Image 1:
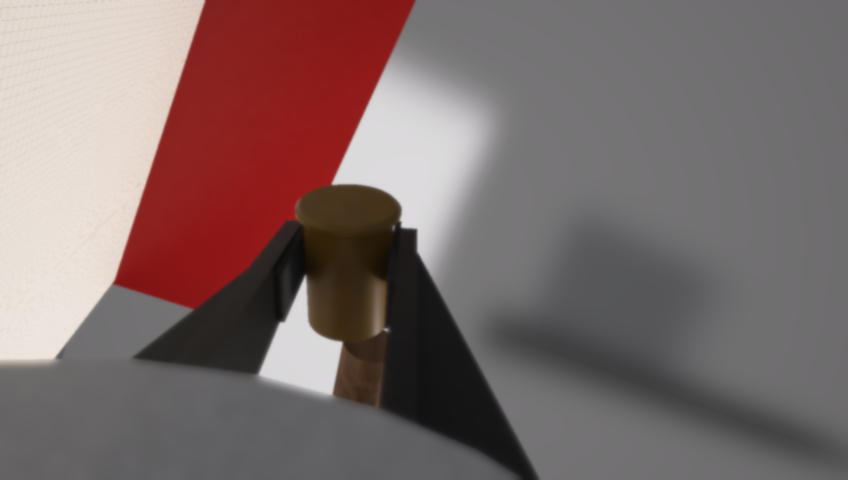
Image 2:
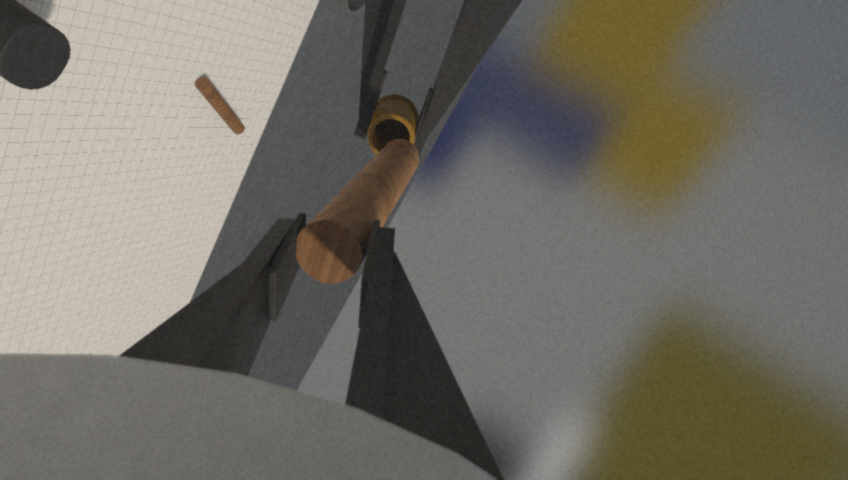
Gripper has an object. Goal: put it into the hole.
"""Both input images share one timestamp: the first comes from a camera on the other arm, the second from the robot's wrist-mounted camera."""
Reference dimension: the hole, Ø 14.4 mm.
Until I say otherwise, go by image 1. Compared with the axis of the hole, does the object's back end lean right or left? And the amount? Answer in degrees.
9° left

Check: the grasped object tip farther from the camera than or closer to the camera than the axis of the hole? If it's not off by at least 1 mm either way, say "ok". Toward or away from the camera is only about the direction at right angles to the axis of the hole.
farther

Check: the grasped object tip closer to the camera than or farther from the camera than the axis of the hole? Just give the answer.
farther

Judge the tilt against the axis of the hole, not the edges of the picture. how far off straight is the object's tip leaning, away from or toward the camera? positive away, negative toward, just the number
+3°

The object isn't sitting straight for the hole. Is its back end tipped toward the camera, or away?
Toward

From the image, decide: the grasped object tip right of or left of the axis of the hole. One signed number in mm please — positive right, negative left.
5.4

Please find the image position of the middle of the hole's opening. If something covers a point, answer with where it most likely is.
(348, 316)

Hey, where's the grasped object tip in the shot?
(372, 343)

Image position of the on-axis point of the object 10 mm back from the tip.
(364, 376)

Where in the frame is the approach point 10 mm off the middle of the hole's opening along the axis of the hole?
(348, 351)

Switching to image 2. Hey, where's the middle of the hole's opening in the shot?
(391, 137)

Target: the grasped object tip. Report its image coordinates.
(400, 157)

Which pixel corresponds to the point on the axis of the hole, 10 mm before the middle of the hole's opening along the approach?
(389, 146)

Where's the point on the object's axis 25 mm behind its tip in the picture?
(388, 173)

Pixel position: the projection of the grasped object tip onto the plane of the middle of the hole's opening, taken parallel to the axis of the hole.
(401, 149)

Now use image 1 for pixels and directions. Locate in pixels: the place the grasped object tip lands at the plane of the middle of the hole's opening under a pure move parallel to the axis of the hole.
(373, 310)

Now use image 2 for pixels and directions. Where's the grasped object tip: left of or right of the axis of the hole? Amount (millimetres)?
4.4 mm right

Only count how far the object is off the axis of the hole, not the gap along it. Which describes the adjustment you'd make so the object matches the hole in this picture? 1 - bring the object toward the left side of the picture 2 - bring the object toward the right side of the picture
1
